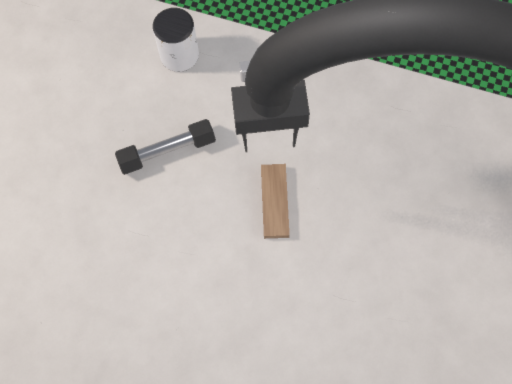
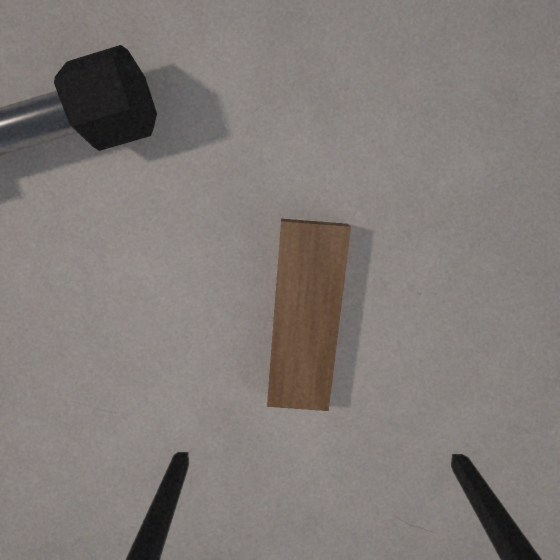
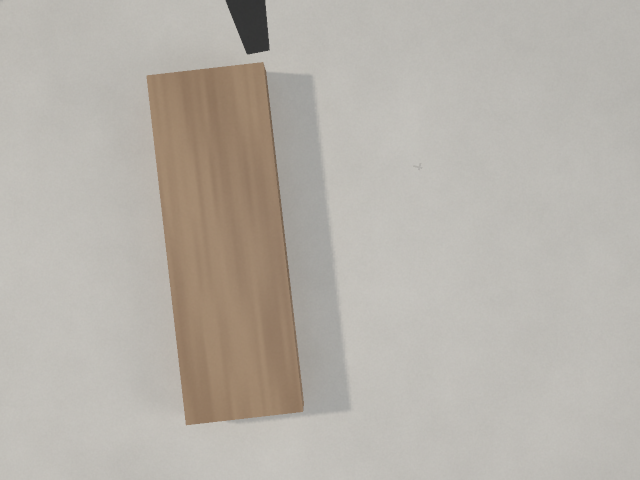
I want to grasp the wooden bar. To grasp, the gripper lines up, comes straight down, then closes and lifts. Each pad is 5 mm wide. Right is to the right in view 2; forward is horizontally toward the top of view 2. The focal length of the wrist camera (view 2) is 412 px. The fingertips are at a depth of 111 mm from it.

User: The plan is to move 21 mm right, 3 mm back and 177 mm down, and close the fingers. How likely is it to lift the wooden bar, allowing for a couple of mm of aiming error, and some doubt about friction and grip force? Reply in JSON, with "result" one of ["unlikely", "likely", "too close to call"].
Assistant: {"result": "too close to call"}

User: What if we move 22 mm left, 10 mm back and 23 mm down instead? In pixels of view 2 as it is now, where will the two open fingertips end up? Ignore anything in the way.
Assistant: (140, 435) and (354, 436)

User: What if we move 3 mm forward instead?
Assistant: (188, 447) and (452, 449)

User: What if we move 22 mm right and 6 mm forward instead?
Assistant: (271, 440) and (538, 442)

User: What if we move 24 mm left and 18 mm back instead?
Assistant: (107, 510) and (358, 512)
